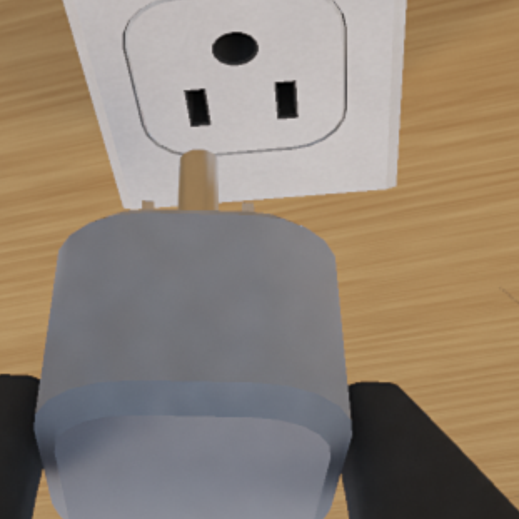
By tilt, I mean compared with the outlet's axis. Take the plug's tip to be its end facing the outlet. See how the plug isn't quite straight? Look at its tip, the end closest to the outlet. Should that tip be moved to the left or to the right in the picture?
Left
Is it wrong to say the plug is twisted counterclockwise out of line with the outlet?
Yes
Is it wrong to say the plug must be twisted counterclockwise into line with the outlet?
No
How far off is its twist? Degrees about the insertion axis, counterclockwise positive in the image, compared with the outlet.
-8
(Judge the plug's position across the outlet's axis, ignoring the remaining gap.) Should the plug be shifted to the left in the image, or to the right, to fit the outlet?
It should be shifted to the right.
